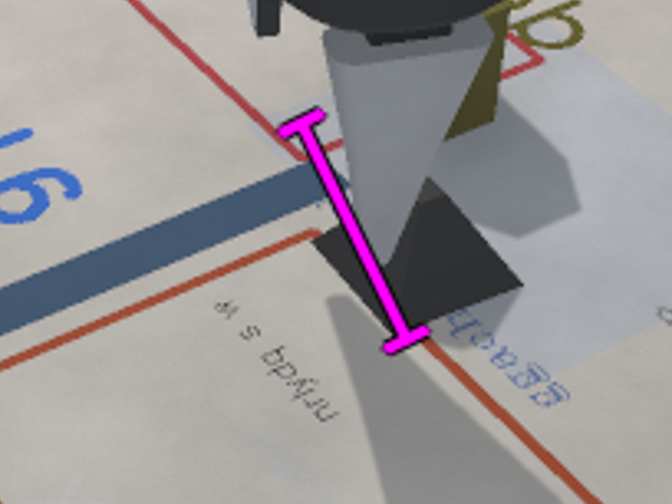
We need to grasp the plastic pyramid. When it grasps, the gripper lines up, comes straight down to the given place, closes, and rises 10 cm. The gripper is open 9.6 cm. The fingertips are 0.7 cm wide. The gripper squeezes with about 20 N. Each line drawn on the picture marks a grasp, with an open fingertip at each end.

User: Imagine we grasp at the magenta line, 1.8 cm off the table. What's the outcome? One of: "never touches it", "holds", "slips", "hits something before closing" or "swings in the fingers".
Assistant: never touches it
